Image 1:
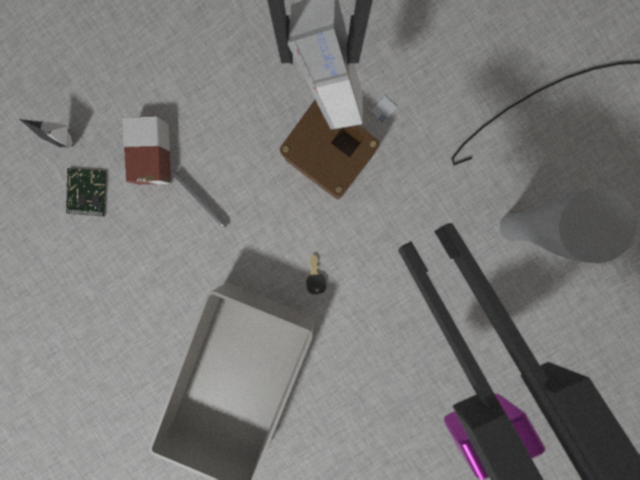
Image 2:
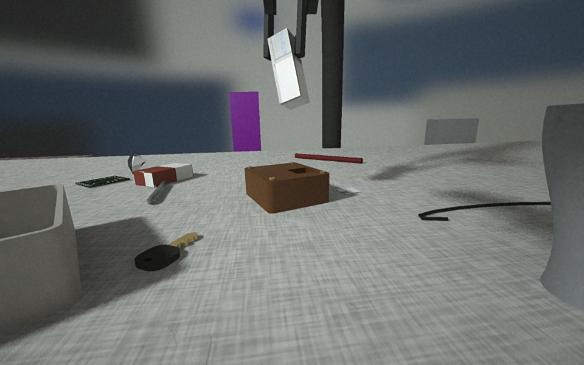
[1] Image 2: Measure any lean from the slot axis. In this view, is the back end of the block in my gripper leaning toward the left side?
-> Yes

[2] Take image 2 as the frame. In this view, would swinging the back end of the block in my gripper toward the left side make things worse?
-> Yes

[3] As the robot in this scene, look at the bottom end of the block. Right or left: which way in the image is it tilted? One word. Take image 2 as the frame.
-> right

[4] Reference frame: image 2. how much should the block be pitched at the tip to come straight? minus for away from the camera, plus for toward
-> -20°

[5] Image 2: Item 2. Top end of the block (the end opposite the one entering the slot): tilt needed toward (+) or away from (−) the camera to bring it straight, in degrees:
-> 20°

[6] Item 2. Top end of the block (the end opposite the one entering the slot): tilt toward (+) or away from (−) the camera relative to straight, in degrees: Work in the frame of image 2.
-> -20°

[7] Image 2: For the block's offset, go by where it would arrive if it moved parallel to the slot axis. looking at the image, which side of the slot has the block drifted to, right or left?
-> left

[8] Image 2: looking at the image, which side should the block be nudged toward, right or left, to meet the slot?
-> right

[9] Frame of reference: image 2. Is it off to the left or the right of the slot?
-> left
